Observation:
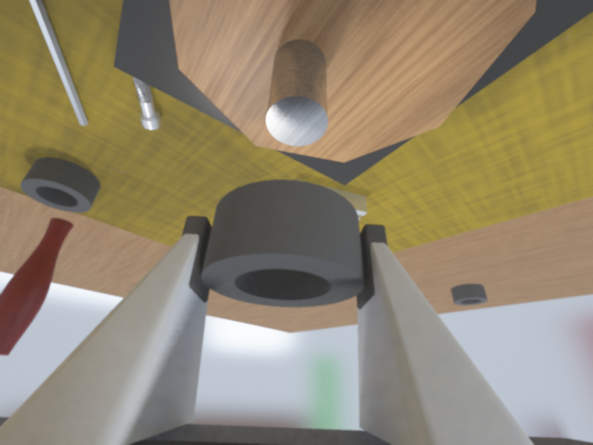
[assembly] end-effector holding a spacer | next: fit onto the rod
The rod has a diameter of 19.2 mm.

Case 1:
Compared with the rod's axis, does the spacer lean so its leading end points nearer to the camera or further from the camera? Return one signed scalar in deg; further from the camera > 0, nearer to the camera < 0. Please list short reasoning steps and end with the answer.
Leading end at (286, 223)
10 mm back along its center line: (284, 258)
If it were straight, that would be at (284, 258)
The difference has a component of 0.1 px nearer to the camera
At about 1.59 px/mm, that's 0.1 / 1.59 = 0.1 mm
Its rear end leans asin(0.1 / 10) = 1° that way, so its leading end points further from the camera
Answer: 1
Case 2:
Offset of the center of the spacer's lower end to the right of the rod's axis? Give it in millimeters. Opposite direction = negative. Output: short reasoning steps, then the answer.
Leading end at (286, 223), rod at (297, 123)
Gap along the axis ≈ 33.1 mm
Pushed straight on, it lands at (292, 135)
Its miss has a component of 4.3 px to the left
Scale that way ≈ 3.14 px/mm
Offset = 4.3 / 3.14 = 1.4 mm
Answer: -1.4
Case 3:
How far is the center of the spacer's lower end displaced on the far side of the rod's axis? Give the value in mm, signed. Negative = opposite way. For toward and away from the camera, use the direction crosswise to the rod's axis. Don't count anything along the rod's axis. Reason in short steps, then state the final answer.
Leading end at (286, 223), rod at (297, 123)
Gap along the axis ≈ 33.1 mm
Pushed straight on, it lands at (292, 135)
Its miss has a component of 12.8 px further from the camera
Scale that way ≈ 2.47 px/mm
Offset = 12.8 / 2.47 = 5.2 mm
Answer: 5.2
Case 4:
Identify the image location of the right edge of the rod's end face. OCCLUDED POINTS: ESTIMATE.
(327, 125)
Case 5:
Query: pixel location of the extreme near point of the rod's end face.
(298, 96)
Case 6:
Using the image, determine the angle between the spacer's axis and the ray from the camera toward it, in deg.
60°
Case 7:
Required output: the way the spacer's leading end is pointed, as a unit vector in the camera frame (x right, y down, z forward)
[0.04, -0.86, 0.51]
